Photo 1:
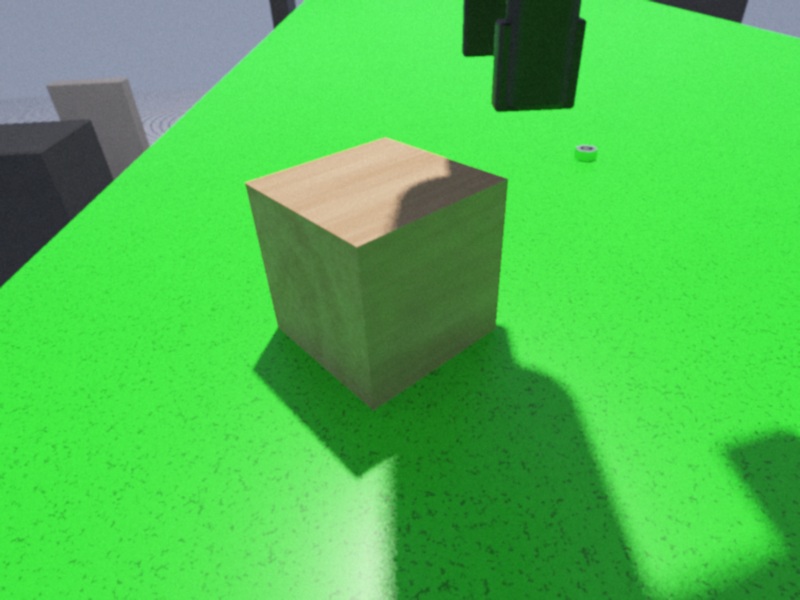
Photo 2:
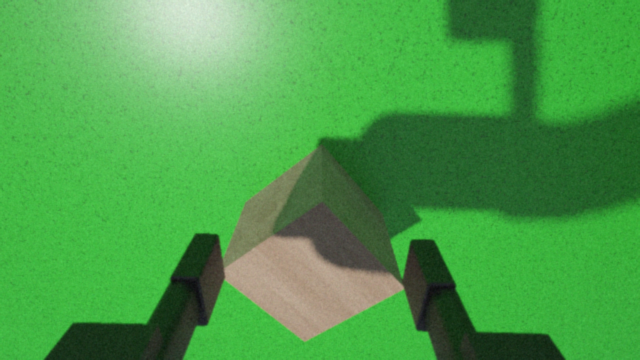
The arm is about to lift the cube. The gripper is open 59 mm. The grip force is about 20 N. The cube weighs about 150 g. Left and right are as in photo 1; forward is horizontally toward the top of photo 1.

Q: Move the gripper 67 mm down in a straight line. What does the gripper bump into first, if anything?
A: Nothing
